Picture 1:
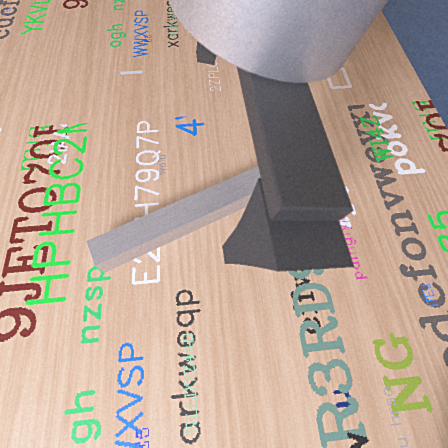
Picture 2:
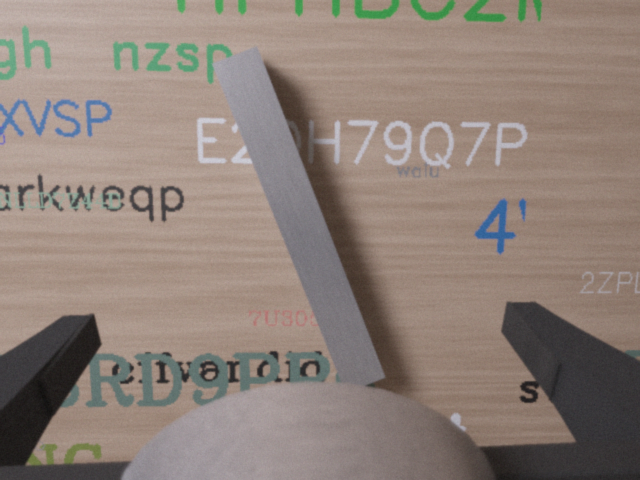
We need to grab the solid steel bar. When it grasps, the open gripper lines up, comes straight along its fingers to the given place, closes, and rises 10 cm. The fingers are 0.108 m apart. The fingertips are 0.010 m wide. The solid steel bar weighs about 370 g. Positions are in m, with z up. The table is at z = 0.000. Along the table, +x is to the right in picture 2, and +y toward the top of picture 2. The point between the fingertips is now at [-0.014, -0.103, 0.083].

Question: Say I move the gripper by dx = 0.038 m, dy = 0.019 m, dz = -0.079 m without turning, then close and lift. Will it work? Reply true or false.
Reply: true

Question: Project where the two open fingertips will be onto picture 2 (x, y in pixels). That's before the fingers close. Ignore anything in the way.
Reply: [266, 224] and [509, 218]

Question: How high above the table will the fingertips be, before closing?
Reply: 0.005 m
